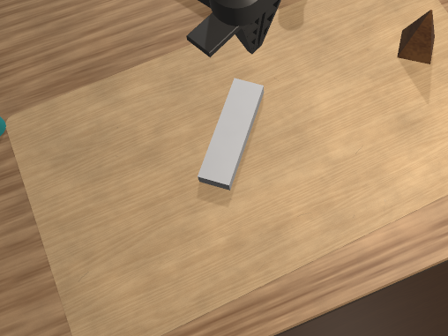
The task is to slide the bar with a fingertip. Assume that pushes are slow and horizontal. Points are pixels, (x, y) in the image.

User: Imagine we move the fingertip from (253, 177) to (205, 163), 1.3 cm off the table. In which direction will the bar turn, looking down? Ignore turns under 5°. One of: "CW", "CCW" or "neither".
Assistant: CW
